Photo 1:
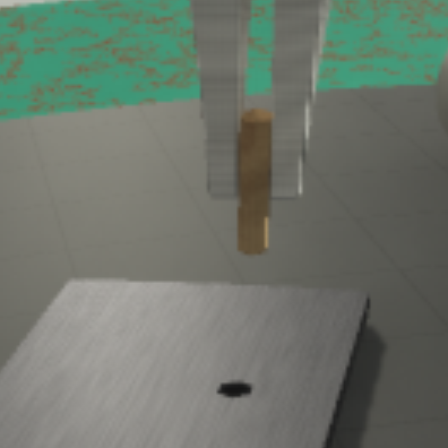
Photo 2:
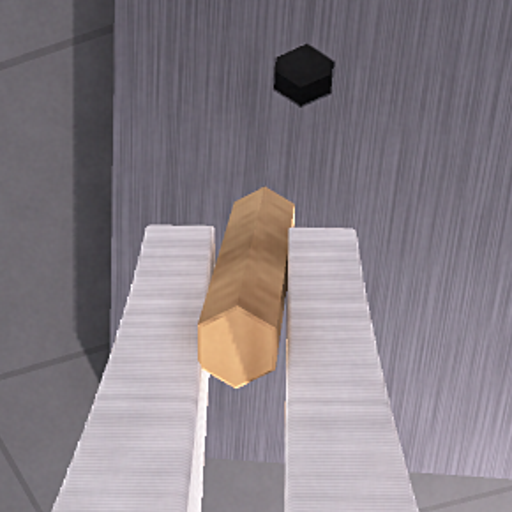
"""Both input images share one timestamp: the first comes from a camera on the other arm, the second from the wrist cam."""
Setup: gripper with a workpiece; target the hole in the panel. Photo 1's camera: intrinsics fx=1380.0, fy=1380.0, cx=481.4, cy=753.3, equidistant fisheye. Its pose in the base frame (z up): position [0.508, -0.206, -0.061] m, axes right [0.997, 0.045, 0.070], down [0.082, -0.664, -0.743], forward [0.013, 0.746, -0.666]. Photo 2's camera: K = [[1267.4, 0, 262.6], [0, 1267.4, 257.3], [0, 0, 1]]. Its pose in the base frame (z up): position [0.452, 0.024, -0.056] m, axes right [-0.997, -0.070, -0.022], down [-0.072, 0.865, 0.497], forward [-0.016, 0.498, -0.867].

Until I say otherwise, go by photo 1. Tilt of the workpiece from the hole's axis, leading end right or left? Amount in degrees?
left, 1°
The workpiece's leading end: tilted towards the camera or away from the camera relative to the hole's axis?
away
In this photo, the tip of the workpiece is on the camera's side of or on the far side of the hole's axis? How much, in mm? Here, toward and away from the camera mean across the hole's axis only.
far side, 1.8 mm
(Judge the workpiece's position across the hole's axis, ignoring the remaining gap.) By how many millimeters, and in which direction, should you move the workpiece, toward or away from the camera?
1.8 mm toward the camera
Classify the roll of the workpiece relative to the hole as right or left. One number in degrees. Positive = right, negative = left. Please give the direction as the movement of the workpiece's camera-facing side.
+4
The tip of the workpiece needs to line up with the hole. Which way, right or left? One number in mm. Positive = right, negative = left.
-4.7
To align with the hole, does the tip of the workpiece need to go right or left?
left
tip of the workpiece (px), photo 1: [252, 248]
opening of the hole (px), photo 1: [235, 389]
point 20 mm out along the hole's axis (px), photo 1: [233, 313]
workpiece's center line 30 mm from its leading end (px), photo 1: [256, 132]
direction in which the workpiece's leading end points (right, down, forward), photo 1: [-0.12, 0.62, 0.78]
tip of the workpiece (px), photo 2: [264, 219]
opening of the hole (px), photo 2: [303, 75]
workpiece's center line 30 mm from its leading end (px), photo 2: [240, 328]
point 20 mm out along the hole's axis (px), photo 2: [304, 139]
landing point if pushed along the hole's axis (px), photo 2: [270, 92]
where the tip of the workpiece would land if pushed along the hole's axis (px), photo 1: [254, 385]
